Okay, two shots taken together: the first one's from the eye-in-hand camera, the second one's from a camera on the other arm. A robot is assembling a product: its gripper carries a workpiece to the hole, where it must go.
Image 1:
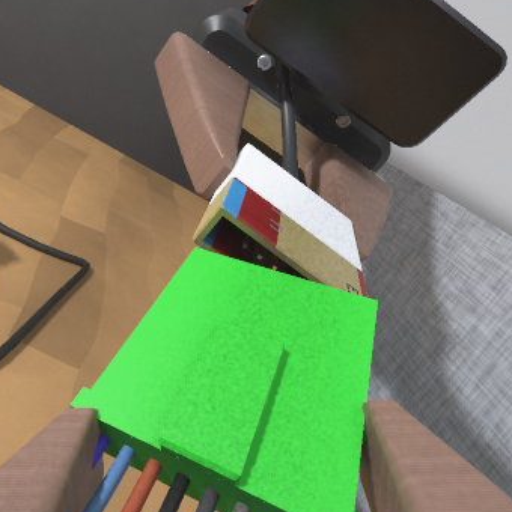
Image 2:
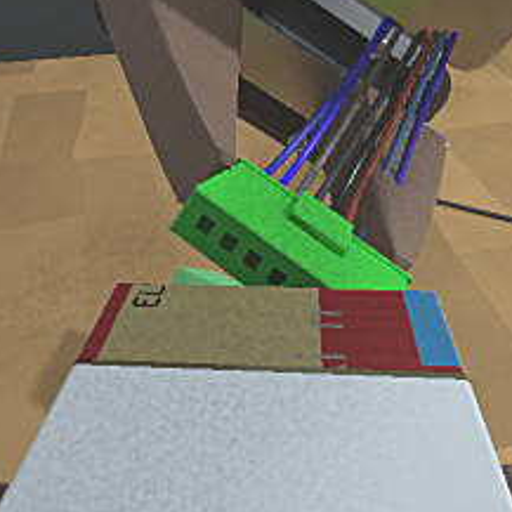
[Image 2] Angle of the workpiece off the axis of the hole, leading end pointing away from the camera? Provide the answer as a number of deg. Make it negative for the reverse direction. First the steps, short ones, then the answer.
Leading end at (288, 287)
20 mm back along its center line: (307, 241)
If it were straight, that would be at (292, 204)
The difference has a component of 33.4 px further from the camera
At about 7.06 px/mm, that's 33.4 / 7.06 = 4.7 mm
Its tail end leans asin(4.7 / 20) = 14° that way, so its leading end points nearer to the camera
Answer: -14
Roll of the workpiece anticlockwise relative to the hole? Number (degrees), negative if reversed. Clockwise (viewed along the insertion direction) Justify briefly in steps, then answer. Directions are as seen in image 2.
Across its leading end, its midline runs from (181, 208) to (404, 372)
Matched to the hole, that would run from (160, 278) to (427, 296)
So it's rolled about 33° anticlockwise
Answer: +33
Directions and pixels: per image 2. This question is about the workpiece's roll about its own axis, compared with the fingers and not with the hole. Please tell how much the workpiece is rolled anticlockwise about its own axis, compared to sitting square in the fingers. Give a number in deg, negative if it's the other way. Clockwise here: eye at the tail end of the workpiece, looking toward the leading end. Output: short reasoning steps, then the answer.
Across its leading end, its midline runs from (181, 208) to (404, 372)
Square in the fingers, that would run from (182, 206) to (403, 374)
So it's rolled about 1° clockwise
Answer: -1
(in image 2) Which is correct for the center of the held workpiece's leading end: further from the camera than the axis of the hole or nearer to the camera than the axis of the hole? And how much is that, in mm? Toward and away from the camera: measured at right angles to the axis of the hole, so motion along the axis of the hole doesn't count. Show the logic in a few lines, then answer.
Image 2: leading end at (288, 287), hole at (273, 325)
Image 1: leading end at (279, 284), hole at (281, 279)
Let g be the gap along the axis, d the offset away from image 2's camera, and s the offset to the right in image 2
s ≈ 1.3 mm
In image 2 it looks 3.7 mm out along the axis: 0.56 g - 0.83 d + 0.01 s = 3.7
In image 1 it looks 0.8 mm out along the axis: 0.59 g + 0.7 d - 0.4 s = 0.8
Solving: g = 4.2 mm, d = -1.6 mm
Answer: 1.6 mm nearer
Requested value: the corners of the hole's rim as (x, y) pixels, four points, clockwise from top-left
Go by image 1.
(222, 215), (361, 318), (337, 339), (202, 240)
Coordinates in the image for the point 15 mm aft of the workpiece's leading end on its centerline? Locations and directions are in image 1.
(241, 376)
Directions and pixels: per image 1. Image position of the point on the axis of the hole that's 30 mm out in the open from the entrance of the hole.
(262, 493)
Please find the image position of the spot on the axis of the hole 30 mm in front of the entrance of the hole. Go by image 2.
(283, 197)
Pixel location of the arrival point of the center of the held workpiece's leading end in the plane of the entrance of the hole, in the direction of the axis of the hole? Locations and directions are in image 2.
(287, 311)
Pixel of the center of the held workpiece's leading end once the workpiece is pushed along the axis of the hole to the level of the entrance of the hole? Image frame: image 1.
(280, 267)
